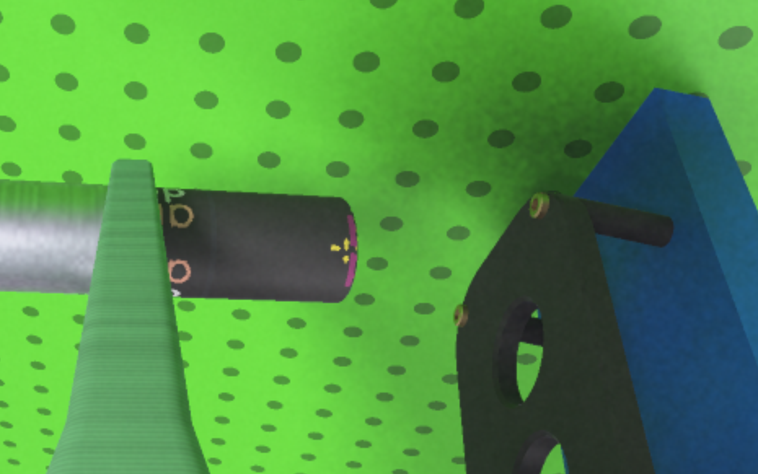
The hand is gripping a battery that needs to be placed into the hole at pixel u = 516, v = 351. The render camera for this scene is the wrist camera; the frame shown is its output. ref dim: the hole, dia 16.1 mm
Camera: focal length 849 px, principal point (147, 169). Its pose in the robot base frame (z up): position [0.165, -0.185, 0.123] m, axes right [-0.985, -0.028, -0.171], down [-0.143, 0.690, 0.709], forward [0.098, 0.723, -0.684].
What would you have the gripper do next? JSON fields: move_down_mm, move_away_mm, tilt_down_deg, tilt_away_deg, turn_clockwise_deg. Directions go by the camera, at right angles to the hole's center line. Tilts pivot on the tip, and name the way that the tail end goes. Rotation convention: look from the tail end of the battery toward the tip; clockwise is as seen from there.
{"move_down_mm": 9.0, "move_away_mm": 18.3, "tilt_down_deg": -10, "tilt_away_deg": 9, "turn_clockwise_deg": 0}
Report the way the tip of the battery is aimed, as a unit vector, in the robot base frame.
[-0.97, 0.11, -0.22]
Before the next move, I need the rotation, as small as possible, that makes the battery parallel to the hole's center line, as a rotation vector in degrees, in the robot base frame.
[1, 13, 1]
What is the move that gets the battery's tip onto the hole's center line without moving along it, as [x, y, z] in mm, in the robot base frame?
[1.9, 19.8, -4.3]
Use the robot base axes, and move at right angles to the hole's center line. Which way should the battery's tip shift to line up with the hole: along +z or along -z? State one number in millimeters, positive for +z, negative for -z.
-4.3
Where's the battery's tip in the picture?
(339, 249)
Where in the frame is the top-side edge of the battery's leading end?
(341, 197)
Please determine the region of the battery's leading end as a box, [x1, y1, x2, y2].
[321, 197, 360, 302]
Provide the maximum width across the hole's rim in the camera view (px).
104
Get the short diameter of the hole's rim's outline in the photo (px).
45
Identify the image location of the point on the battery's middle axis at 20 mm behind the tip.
(194, 243)
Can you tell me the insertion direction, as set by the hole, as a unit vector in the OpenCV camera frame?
[0.98, 0.21, -0.03]
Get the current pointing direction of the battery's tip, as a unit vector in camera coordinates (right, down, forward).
[0.99, 0.05, 0.14]
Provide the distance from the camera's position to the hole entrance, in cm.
14.6 cm
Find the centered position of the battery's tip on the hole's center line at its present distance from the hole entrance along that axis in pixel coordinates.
(303, 305)
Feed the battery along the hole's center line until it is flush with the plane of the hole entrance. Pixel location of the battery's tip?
(585, 302)
